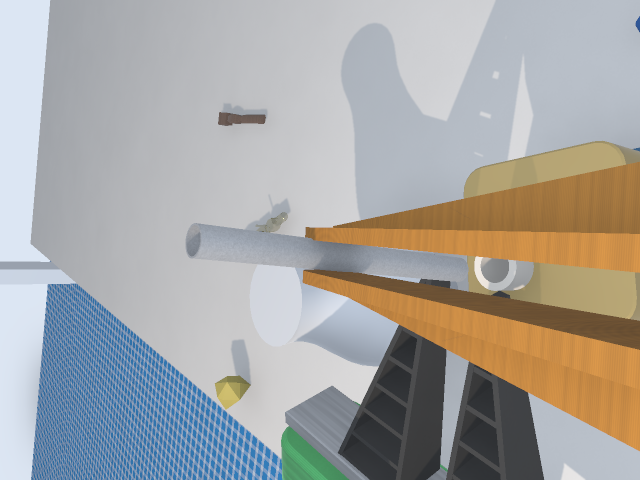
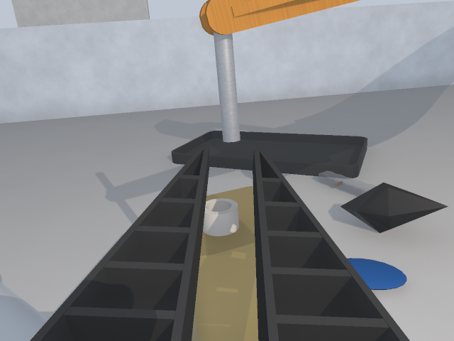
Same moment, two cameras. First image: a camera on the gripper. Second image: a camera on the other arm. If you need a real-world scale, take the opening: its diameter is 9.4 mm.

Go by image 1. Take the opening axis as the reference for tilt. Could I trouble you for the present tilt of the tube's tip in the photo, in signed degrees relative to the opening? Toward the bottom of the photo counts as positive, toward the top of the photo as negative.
+3.9°

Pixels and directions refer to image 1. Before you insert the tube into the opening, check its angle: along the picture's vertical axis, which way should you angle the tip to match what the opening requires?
Up

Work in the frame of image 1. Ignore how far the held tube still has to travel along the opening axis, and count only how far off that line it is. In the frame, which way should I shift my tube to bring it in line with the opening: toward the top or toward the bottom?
top

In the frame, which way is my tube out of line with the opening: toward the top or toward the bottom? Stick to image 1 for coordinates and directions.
bottom

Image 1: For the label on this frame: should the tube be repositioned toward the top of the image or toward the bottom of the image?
Top

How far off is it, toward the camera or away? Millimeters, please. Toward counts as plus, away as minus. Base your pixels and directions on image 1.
+6 mm

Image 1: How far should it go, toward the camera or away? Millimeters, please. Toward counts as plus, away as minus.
-6 mm

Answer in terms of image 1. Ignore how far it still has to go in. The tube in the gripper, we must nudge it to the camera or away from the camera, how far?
Away from the camera, 6 mm.
